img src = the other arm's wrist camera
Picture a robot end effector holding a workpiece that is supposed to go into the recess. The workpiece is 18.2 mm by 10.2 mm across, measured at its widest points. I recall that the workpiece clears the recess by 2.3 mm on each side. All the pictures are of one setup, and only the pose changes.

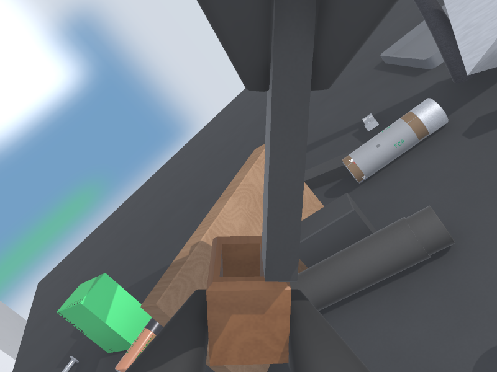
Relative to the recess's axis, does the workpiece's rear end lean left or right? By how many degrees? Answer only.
1 degree right

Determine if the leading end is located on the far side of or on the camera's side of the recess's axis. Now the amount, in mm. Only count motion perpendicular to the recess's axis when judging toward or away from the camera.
6.5 mm to the camera's side

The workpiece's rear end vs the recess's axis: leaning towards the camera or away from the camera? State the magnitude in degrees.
0 degrees
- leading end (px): (278, 267)
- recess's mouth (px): (241, 258)
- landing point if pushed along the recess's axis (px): (278, 269)
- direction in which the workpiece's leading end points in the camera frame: [-0.02, 0.95, 0.32]

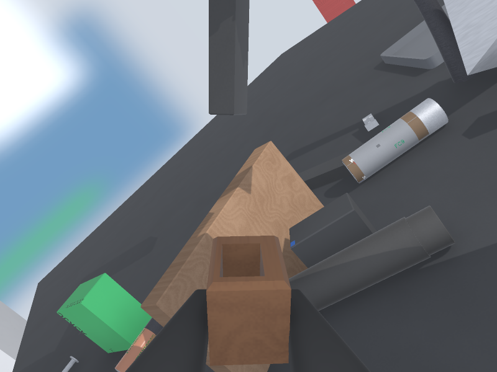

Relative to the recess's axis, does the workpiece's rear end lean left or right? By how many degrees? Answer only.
2 degrees right

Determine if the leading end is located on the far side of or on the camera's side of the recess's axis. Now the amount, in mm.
34.0 mm to the far side

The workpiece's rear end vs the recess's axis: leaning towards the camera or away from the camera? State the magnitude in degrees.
6 degrees away
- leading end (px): (228, 114)
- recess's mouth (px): (241, 258)
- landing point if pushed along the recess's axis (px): (231, 219)
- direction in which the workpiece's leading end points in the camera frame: [-0.02, 0.98, 0.21]

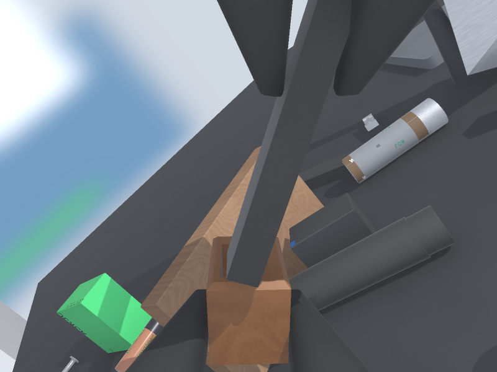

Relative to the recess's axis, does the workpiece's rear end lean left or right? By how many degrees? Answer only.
17 degrees right

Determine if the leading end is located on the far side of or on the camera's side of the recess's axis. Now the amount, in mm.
10.1 mm to the camera's side

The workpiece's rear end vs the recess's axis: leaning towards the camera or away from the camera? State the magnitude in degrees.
2 degrees away
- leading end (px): (241, 269)
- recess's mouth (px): (241, 258)
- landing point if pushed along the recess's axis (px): (241, 274)
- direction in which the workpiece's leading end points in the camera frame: [-0.29, 0.92, 0.26]
